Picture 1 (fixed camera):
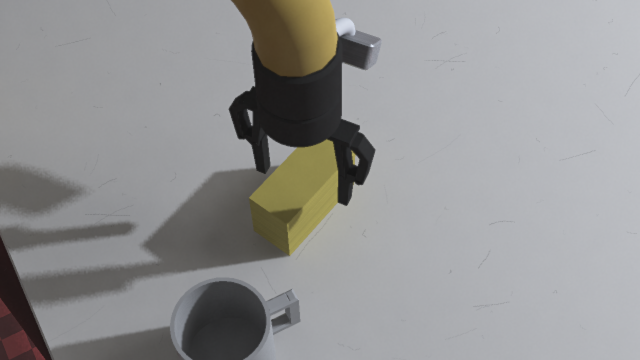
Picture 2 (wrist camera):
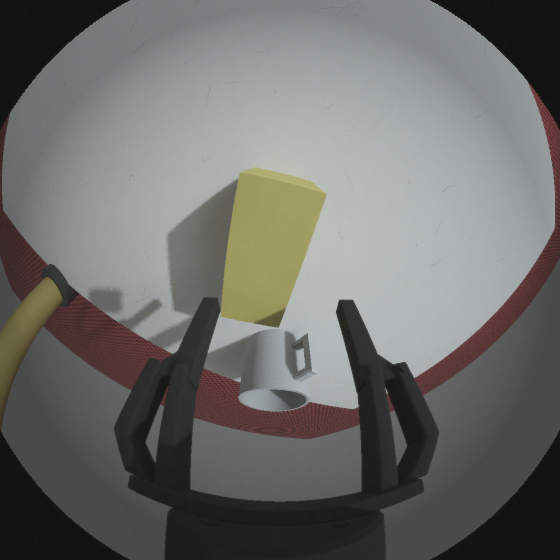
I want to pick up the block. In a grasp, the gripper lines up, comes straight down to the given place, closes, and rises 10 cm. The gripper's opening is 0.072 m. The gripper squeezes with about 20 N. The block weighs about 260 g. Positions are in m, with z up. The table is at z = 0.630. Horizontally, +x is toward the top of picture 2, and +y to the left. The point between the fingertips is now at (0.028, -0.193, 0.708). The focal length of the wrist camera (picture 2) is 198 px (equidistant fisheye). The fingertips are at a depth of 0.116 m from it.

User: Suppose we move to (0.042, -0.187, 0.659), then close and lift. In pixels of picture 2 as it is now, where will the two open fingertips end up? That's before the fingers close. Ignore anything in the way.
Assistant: (224, 249) and (316, 250)

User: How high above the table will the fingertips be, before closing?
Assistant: 0.029 m

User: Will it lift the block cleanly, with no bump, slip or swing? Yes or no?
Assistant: Yes

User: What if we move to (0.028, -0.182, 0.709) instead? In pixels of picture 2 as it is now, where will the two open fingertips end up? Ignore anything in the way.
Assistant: (202, 305) and (319, 308)

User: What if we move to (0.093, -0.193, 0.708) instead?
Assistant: (198, 197) and (357, 199)

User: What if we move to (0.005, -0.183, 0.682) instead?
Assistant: (220, 304) and (311, 306)

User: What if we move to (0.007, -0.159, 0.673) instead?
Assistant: (195, 294) and (280, 296)

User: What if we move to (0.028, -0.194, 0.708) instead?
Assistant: (219, 304) and (337, 306)

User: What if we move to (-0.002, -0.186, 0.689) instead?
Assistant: (223, 317) and (315, 319)

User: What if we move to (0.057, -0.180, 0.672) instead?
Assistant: (207, 238) and (311, 238)

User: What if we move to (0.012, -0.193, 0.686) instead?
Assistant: (230, 300) and (326, 302)
